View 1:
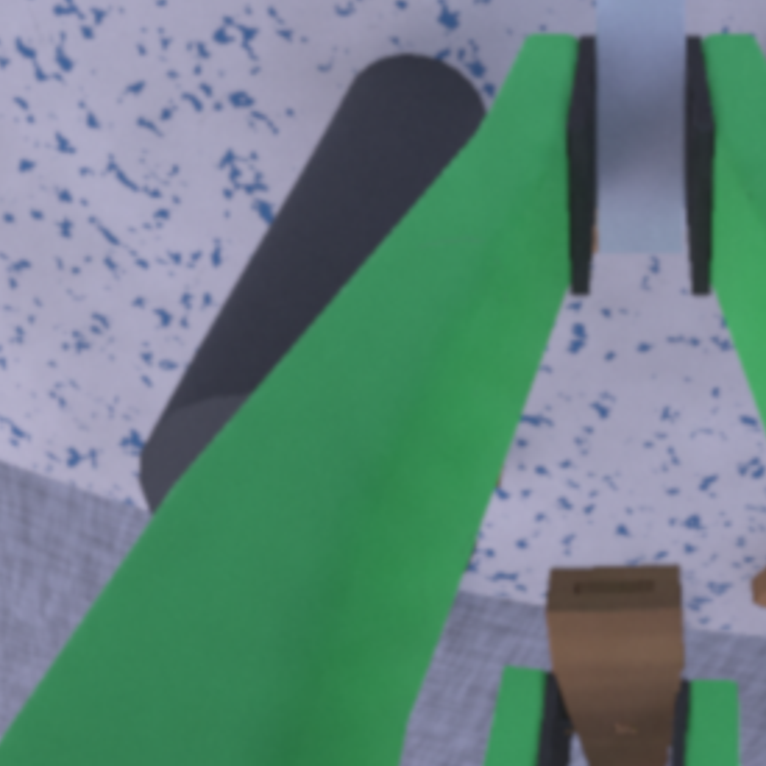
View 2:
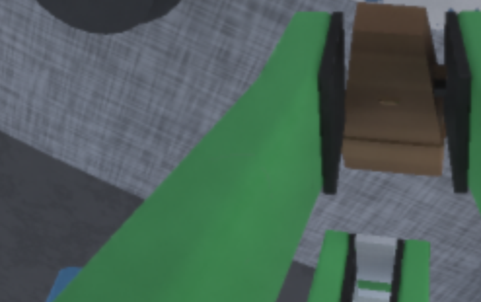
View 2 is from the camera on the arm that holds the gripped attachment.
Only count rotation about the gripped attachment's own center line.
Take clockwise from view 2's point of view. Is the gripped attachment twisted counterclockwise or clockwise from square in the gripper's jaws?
Clockwise

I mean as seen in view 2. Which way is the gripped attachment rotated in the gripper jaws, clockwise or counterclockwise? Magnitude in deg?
6.8° clockwise

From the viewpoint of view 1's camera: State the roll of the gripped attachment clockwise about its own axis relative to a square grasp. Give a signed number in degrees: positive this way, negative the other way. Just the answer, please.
-6.8
